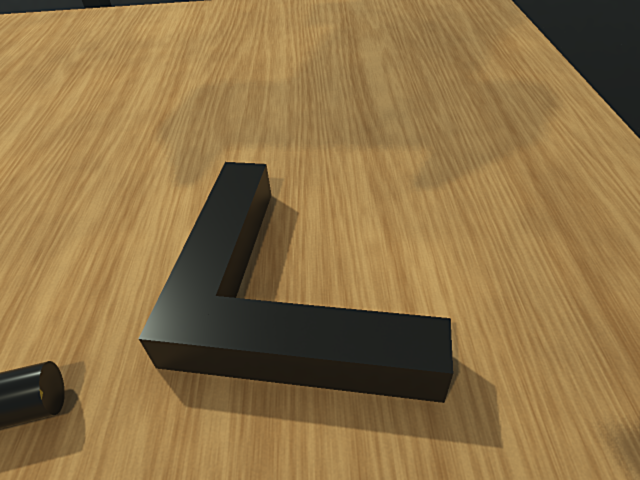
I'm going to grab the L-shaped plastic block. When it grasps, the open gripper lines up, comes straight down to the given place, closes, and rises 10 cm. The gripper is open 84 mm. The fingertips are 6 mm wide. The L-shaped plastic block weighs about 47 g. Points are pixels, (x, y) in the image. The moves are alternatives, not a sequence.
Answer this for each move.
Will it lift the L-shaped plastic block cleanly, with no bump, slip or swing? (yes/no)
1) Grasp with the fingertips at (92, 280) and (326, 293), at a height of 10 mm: yes
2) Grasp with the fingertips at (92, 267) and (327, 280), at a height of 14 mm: yes
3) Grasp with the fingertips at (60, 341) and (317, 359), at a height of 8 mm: no
